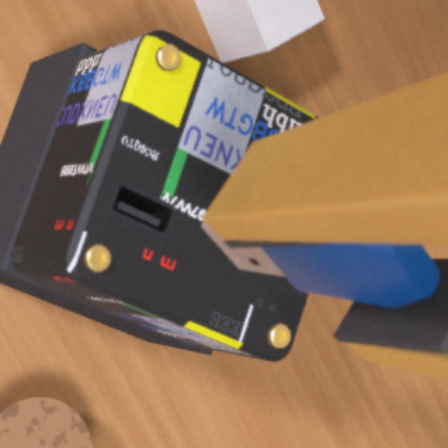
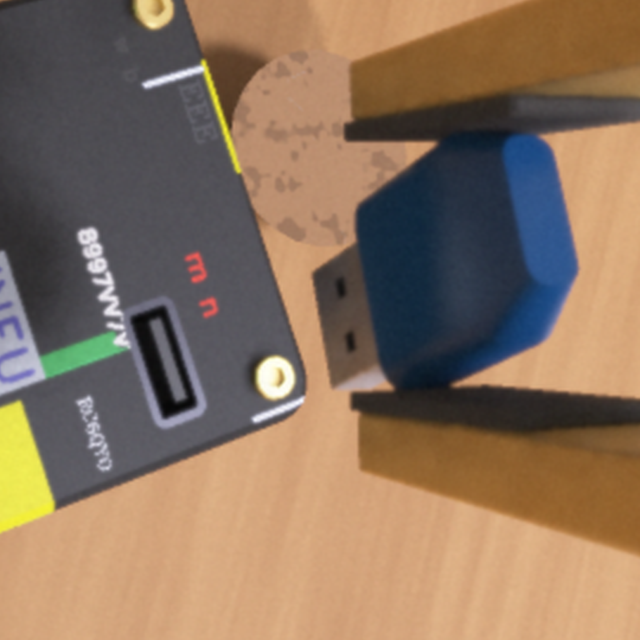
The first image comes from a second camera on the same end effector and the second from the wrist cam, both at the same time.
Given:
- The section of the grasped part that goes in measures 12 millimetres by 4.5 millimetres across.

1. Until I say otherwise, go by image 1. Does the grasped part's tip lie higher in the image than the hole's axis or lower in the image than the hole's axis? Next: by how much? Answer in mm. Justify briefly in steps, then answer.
Leading end at [226, 237], hole at [143, 209]
Gap along the axis ≈ 30.6 mm
Pushed straight in, it lands at [133, 235]
Its miss has a component of 26.0 px toward the bottom of the picture
Scale that way ≈ 5.24 px/mm
Offset = 26.0 / 5.24 = 5.0 mm
Answer: Lower, 5.0 mm
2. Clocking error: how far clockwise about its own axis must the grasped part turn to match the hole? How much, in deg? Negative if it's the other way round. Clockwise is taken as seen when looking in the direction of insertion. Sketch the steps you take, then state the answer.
Across its leading end, its midline runs from [219, 248] to [232, 226]
Matched to the hole, that would run from [221, 250] to [230, 224]
So it's rolled about 16° clockwise
Answer: -16
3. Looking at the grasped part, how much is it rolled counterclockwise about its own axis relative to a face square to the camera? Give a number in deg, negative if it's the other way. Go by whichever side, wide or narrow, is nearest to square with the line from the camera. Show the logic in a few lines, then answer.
Across its leading end, its midline runs from [219, 248] to [232, 226]
Square to the camera, that would run from [224, 251] to [228, 223]
So it's rolled about 32° clockwise
Answer: -32
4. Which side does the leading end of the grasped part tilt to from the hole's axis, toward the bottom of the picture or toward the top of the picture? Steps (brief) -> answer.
Leading end at [226, 237]
30 mm back along its center line: [383, 257]
If it were straight, that would be at [354, 239]
The difference has a component of 19.2 px toward the bottom of the picture
At about 7.35 px/mm, that's 19.2 / 7.35 = 2.6 mm
Its tail end leans asin(2.6 / 30) = 5° that way, so its leading end points toward the top of the picture
Answer: Up
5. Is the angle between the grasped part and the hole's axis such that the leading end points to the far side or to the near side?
Near side
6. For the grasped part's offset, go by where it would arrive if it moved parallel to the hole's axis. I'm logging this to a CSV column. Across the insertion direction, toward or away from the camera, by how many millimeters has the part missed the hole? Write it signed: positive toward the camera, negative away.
2.1
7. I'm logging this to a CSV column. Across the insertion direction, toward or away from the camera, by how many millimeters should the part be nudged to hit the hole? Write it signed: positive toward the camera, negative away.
-2.1
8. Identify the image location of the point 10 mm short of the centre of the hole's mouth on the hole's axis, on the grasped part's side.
[170, 208]
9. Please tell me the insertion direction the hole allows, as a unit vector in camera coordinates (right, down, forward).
[-0.45, -0.02, 0.89]
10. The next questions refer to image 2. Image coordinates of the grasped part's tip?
[340, 330]
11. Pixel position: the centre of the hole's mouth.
[164, 362]
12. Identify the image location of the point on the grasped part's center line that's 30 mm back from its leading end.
[504, 230]
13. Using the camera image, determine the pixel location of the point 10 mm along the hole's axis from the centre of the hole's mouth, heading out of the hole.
[202, 357]
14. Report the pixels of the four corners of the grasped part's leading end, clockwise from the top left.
[309, 271], [350, 270], [371, 388], [330, 391]
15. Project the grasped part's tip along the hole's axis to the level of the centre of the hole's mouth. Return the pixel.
[204, 347]
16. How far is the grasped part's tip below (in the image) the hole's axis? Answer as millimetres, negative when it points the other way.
-1.1
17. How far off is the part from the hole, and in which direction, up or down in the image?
1.1 mm up
